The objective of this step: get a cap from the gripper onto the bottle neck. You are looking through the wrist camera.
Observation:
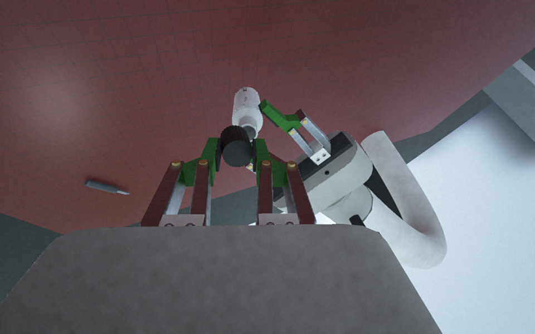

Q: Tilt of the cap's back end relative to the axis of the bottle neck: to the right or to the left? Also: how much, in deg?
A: 8° right

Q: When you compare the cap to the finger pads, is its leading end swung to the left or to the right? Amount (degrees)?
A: 8° left

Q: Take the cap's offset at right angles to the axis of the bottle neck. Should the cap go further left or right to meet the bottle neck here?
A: right
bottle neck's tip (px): (247, 133)
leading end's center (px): (234, 137)
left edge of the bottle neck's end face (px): (237, 132)
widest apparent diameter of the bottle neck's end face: 20 px
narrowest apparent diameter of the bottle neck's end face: 18 px
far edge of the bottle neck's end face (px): (247, 142)
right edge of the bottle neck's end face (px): (257, 133)
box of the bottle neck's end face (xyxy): [237, 124, 257, 142]
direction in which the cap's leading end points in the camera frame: [-0.22, -0.54, 0.81]
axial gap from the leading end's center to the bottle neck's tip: 5.0 mm
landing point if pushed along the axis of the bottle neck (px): (234, 135)
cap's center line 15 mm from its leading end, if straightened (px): (233, 147)
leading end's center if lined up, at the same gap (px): (247, 136)
